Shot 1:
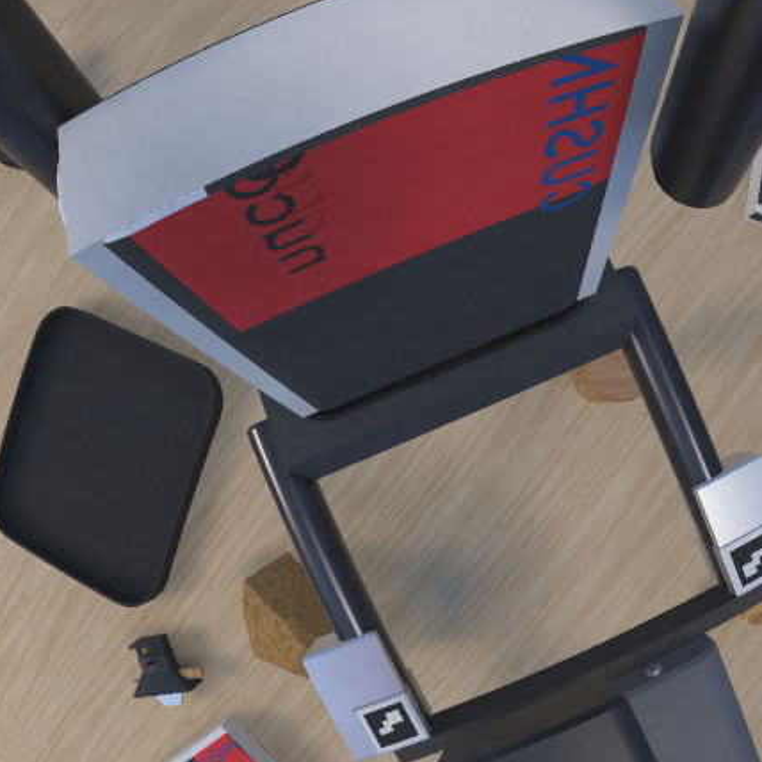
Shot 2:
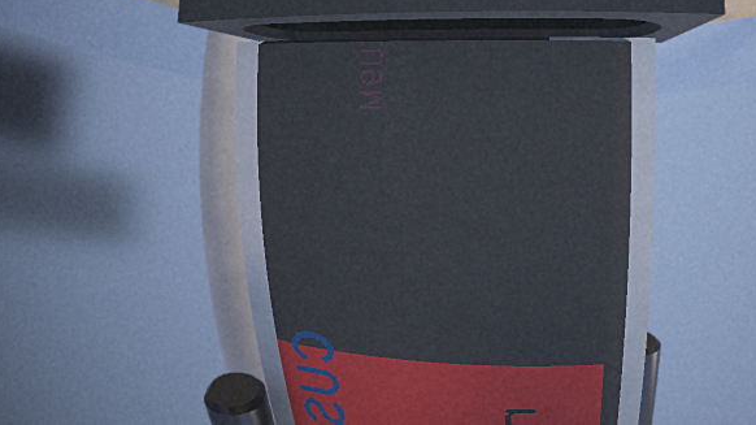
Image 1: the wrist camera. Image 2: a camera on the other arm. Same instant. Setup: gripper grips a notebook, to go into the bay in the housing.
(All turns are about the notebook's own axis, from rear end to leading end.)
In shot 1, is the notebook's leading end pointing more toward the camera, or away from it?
away
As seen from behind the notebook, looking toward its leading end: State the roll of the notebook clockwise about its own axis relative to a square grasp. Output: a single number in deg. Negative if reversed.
-23
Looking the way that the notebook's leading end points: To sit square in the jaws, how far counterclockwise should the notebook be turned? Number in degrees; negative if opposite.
-23
